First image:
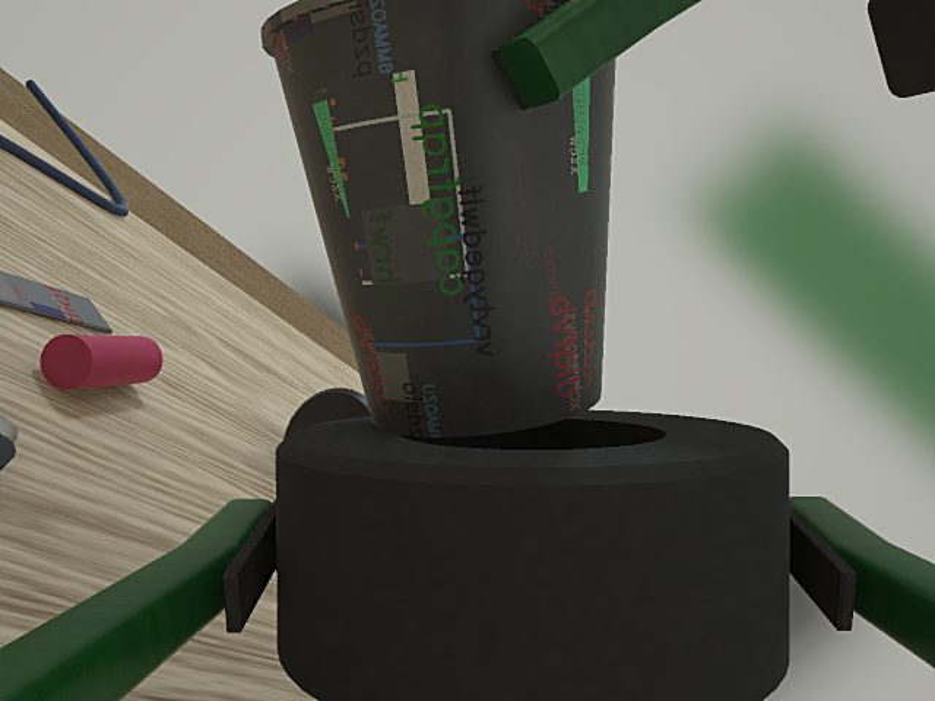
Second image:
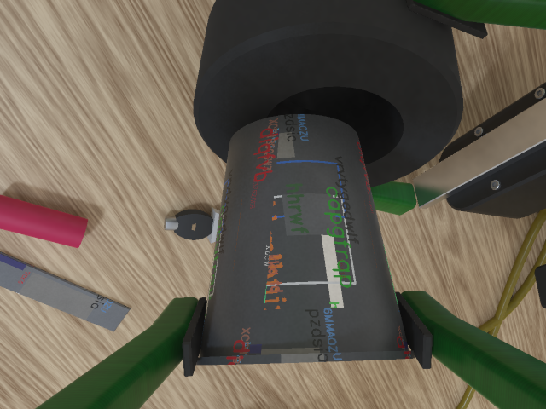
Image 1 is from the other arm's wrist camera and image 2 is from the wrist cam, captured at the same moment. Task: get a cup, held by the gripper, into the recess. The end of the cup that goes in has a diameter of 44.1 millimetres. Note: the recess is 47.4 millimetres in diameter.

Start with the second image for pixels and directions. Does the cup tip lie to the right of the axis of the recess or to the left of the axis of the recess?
Left
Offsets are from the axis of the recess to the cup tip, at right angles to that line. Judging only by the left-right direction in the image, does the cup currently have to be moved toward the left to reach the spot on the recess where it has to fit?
No
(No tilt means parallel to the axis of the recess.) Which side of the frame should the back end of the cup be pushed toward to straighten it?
Left
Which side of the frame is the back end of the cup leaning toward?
Right
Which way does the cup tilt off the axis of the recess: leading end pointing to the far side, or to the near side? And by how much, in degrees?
Near side, 10 deg
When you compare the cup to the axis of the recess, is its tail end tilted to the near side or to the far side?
Far side
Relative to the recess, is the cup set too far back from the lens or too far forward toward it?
Too far back from the lens, 2 mm.
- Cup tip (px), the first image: [485, 403]
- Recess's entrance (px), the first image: [531, 431]
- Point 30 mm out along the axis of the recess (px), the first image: [530, 264]
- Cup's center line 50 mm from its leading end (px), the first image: [456, 138]
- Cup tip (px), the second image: [293, 145]
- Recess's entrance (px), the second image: [332, 133]
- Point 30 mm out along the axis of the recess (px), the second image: [332, 211]
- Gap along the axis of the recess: 4 mm
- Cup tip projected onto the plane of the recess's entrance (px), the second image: [294, 135]
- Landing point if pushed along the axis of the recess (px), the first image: [486, 425]
